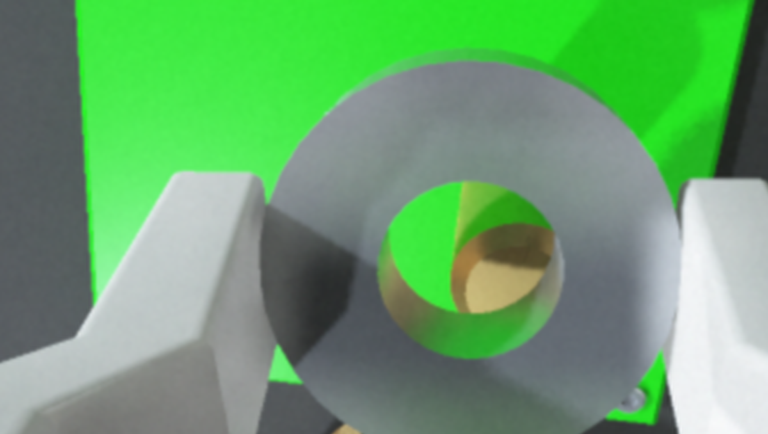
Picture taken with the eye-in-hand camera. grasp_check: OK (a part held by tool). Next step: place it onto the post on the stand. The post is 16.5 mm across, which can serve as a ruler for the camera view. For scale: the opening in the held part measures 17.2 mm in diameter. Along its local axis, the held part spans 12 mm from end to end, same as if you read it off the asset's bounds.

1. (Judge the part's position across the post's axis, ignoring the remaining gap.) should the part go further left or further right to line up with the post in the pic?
further right

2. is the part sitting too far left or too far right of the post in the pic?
too far left

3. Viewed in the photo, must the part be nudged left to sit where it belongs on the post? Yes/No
No

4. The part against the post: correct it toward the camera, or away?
away

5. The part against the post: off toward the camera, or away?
toward the camera

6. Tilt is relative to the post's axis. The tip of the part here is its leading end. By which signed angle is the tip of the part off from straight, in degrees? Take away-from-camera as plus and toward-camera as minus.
+11°

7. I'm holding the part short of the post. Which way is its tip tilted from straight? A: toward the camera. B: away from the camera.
B

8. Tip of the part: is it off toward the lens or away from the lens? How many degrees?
Away from the lens, 11°

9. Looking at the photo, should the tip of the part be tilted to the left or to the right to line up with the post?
To the right.

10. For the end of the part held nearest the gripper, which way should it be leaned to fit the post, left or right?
left

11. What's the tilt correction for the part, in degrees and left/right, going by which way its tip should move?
2° right
